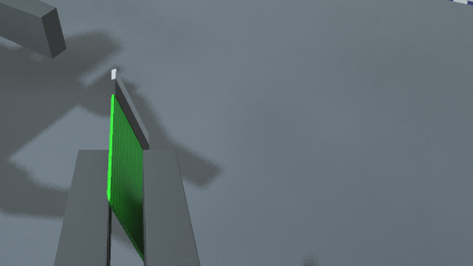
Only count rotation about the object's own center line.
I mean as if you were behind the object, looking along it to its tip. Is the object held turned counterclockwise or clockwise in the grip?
counterclockwise
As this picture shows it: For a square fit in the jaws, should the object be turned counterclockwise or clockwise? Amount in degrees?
clockwise, 22°
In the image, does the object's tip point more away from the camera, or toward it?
away
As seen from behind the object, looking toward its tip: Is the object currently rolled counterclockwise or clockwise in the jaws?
counterclockwise
